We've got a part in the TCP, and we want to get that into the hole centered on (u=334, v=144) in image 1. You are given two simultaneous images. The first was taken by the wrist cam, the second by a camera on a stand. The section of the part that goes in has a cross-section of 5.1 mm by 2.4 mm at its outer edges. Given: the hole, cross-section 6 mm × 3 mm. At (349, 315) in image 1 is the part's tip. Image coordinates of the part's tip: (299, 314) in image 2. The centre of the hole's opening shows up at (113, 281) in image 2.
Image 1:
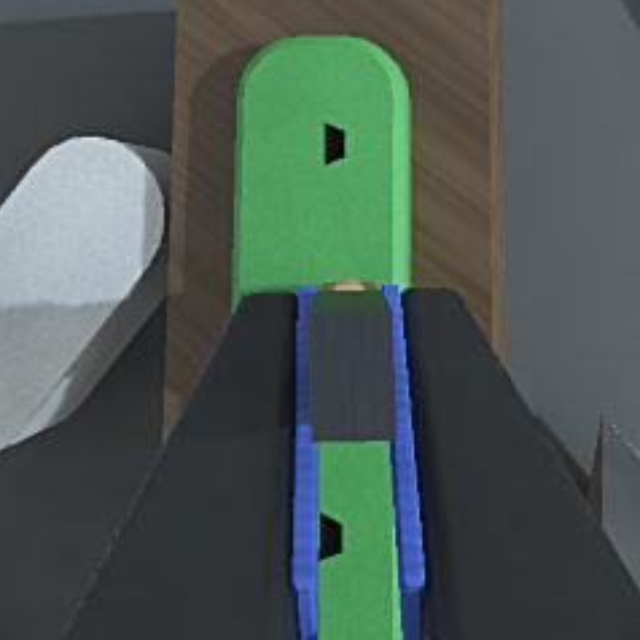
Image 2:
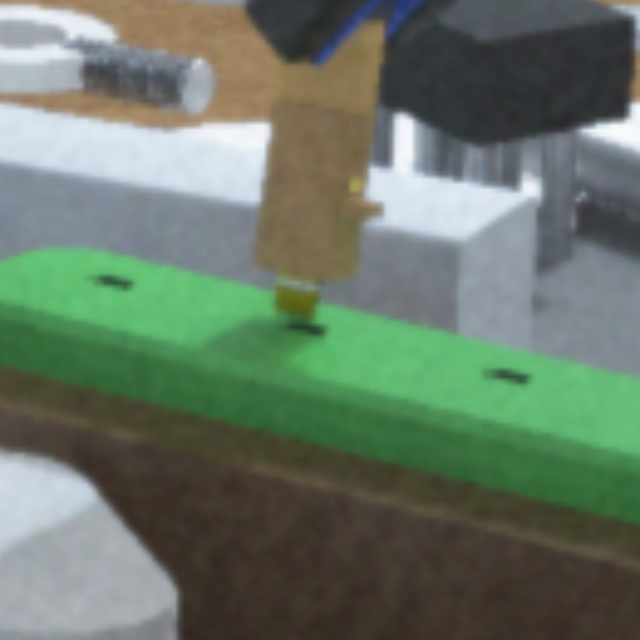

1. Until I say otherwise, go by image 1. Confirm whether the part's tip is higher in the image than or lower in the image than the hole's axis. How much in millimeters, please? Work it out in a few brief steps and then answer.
Leading end at (349, 315), hole at (334, 144)
Gap along the axis ≈ 0.4 mm
Pushed straight in, it lands at (350, 315)
Its miss has a component of 171.0 px toward the bottom of the picture
Scale that way ≈ 7.58 px/mm
Offset = 171.0 / 7.58 = 22.6 mm
Answer: 22.6 mm lower
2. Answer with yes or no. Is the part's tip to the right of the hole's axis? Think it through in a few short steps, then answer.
Leading end at (349, 315), hole at (334, 144)
Gap along the axis ≈ 0.4 mm
Pushed straight in, it lands at (350, 315)
Its miss has a component of 14.8 px right
Scale that way ≈ 7.3 px/mm
Offset = 14.8 / 7.3 = 2.0 mm
Answer: yes
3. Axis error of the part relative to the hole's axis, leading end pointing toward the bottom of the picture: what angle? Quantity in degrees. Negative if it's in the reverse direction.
1
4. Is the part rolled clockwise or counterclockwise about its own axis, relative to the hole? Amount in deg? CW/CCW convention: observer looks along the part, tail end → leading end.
2° counterclockwise
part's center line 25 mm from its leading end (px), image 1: (350, 333)
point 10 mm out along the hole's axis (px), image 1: (319, 140)
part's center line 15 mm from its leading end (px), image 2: (315, 175)
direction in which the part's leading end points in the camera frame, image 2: [-0.12, 0.98, 0.16]
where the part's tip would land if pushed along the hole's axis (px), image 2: (298, 317)
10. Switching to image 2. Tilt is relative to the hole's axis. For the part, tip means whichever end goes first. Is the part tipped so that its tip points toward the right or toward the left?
Its tip points toward the left.
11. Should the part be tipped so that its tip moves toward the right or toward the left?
Its tip should move toward the right.
